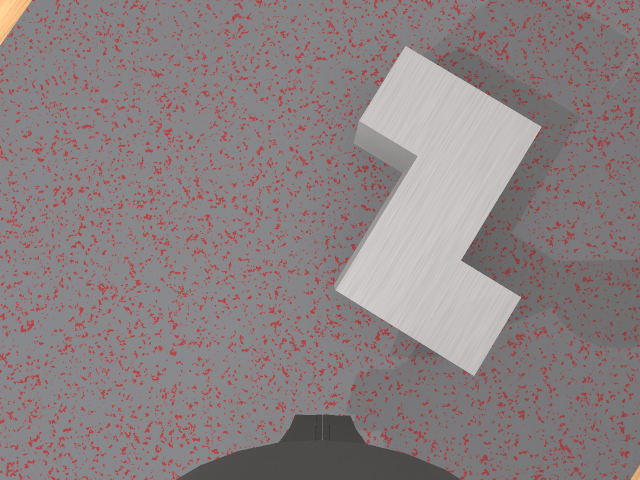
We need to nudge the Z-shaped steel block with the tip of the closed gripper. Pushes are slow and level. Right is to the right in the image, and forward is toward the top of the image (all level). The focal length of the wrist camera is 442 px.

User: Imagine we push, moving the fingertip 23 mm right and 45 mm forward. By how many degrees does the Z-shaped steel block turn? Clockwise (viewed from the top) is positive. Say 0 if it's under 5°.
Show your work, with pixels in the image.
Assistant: The push goes from (322, 430) to (399, 278).
In the image, it goes mostly up.
The center of mass is at (429, 212). Projected to the push's height, it's at (433, 210).
The push's line passes through the center of mass.
Pushing up, through the center of mass, slides it with almost no turn.
Answer: 0

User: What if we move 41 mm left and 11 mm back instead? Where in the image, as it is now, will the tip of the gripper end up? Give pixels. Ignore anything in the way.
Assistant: (181, 467)
